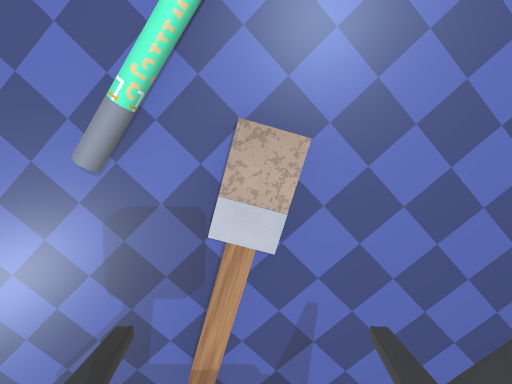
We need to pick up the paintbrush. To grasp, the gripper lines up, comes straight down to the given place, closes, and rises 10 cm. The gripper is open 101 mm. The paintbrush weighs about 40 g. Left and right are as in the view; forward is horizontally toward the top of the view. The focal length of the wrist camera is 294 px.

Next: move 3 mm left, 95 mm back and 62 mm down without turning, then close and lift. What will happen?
A finger catches its edge, and pushes it aside.
